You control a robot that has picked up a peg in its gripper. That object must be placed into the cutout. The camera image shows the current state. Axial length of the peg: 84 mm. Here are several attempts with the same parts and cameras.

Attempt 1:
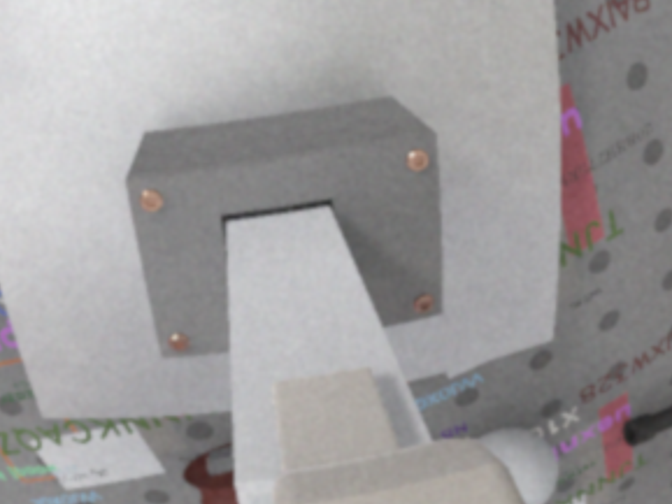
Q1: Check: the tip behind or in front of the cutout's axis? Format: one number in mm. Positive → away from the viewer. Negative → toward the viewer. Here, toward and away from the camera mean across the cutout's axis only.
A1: 0.0
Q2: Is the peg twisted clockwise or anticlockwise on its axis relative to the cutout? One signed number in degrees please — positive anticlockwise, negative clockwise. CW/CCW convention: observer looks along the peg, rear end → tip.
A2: 0

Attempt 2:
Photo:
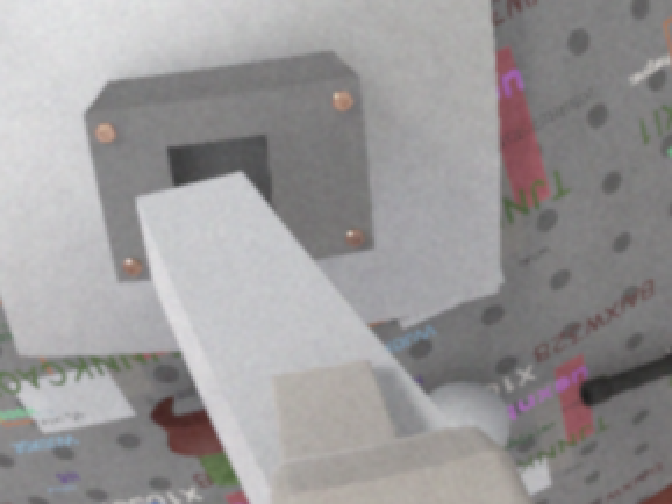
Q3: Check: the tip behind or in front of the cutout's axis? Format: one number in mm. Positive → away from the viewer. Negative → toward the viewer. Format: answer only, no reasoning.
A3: -1.2
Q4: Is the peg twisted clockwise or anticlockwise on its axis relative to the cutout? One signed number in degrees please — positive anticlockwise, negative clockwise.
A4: 0
